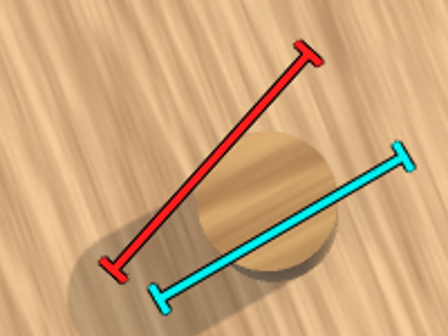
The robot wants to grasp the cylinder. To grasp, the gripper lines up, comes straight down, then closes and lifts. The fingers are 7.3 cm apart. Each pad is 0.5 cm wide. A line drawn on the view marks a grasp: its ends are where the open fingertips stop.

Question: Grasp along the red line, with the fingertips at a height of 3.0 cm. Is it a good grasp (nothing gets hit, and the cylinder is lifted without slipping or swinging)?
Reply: No
